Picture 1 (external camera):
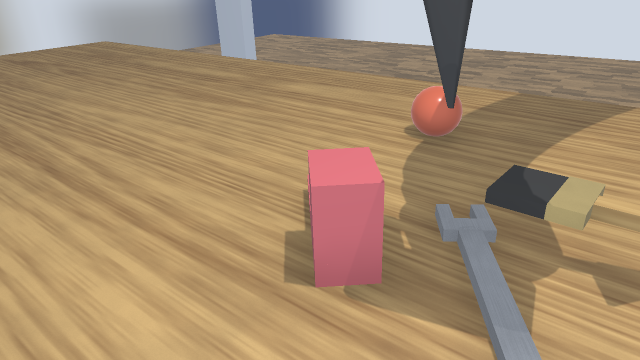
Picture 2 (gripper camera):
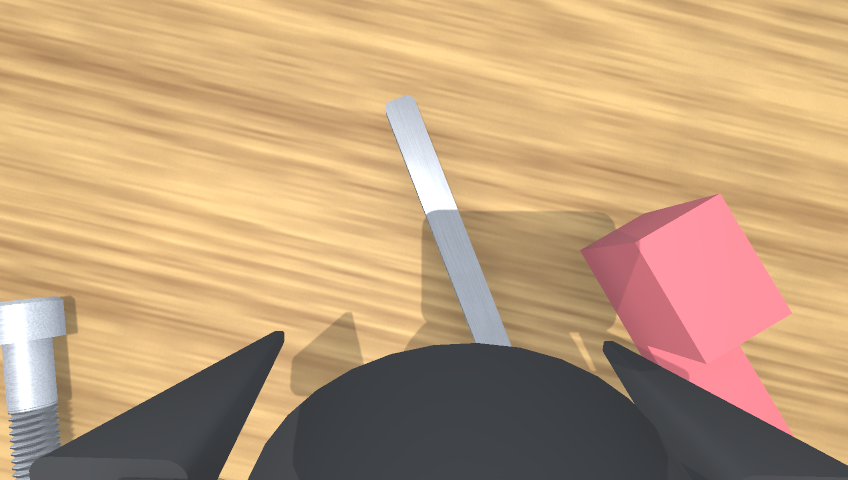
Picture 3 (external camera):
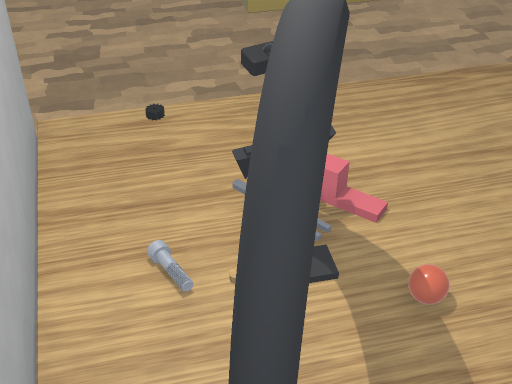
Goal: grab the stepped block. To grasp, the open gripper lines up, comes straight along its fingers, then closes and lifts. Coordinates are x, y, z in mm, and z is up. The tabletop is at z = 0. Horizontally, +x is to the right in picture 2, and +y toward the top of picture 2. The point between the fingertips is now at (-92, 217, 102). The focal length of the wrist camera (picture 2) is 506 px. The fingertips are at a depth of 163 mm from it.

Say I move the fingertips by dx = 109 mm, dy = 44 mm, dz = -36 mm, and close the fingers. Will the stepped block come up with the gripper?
No

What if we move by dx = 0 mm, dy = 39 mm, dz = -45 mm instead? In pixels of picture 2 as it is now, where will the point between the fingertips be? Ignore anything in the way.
(438, 232)

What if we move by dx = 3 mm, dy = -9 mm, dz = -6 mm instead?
(453, 365)

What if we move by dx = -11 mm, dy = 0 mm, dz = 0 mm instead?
(410, 341)

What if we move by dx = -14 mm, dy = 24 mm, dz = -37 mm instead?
(402, 268)
